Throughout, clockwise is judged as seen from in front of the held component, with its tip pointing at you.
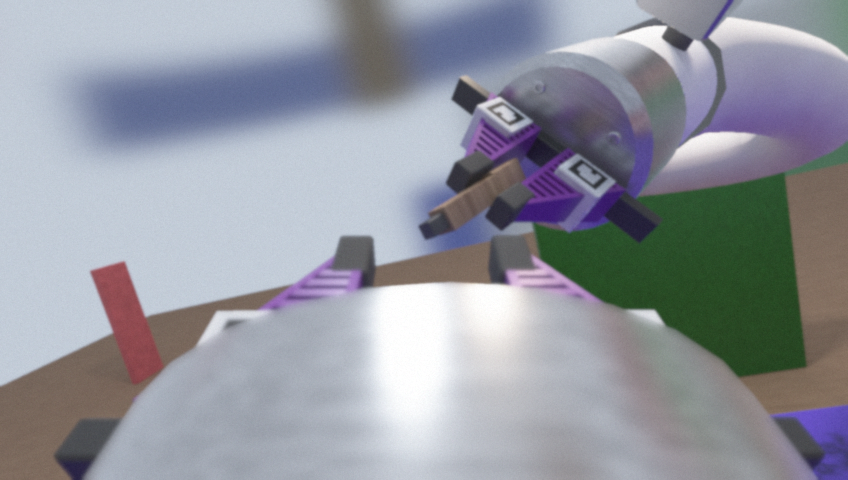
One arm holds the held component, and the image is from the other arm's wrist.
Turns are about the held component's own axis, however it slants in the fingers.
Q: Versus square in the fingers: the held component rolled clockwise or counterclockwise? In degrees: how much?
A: 32° clockwise
